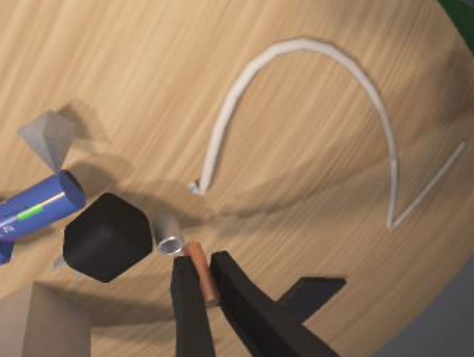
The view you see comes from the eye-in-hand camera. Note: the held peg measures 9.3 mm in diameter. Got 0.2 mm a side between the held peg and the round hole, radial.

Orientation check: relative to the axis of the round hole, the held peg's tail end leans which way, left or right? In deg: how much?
1° right
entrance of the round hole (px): (171,247)
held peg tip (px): (190,246)
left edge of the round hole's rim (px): (161,250)
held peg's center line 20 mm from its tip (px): (201,279)
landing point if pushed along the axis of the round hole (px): (189,242)
